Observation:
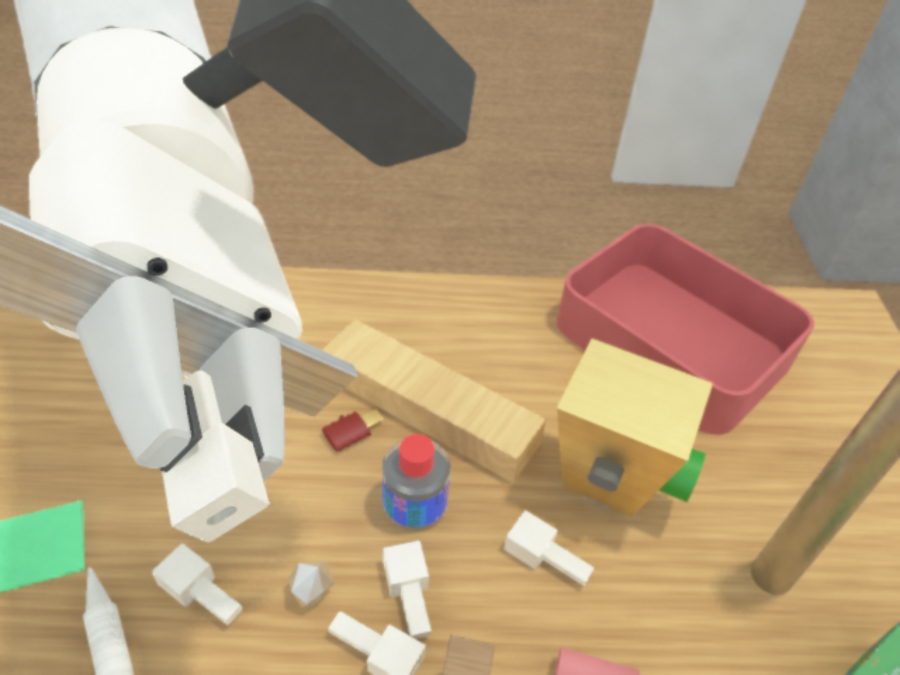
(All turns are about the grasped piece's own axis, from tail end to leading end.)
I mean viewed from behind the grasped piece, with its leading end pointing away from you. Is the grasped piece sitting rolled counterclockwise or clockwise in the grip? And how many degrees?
Counterclockwise, 15.7°
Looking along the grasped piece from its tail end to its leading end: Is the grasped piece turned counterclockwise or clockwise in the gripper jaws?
Counterclockwise
